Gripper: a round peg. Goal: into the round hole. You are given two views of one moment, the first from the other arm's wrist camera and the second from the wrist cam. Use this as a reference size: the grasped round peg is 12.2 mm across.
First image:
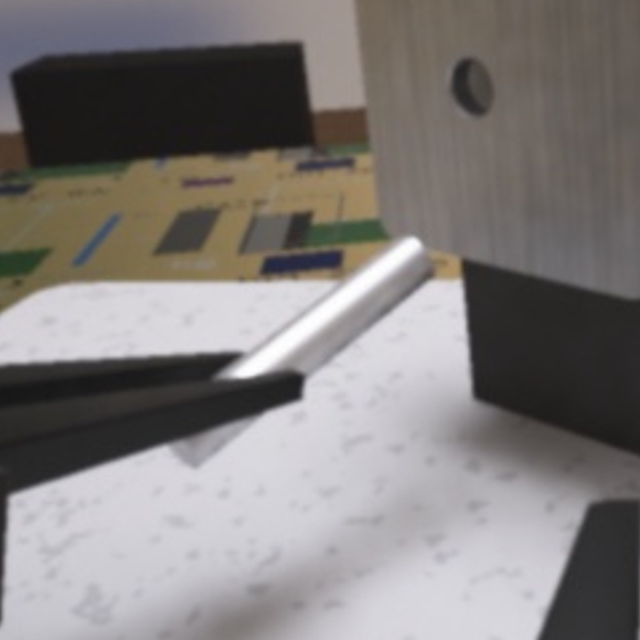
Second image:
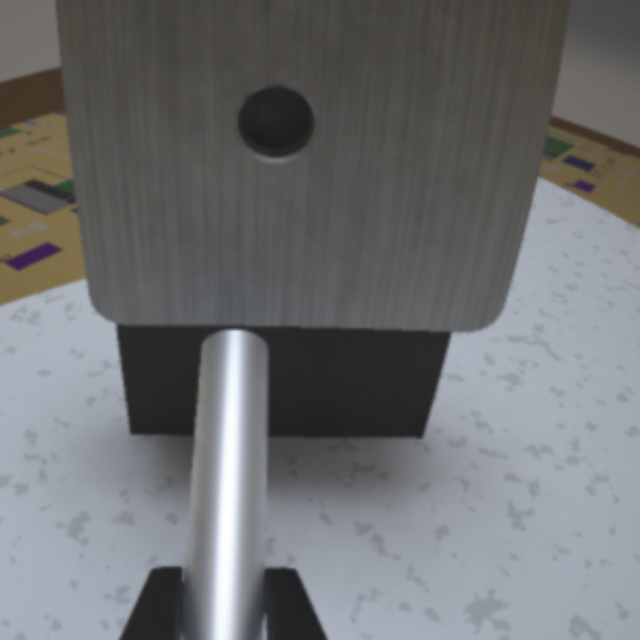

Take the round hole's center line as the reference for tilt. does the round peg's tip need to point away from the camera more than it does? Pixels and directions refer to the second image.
yes
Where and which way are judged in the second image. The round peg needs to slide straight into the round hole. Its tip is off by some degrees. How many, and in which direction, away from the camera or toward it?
17 degrees, toward the camera.
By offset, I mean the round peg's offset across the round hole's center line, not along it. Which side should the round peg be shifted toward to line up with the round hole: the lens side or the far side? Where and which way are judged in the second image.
the lens side
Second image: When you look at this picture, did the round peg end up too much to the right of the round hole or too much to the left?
left
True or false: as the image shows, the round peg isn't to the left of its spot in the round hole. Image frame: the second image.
False
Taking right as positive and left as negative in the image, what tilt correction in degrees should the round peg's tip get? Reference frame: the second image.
-2°
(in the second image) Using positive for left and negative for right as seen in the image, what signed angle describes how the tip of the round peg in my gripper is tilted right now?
-2°
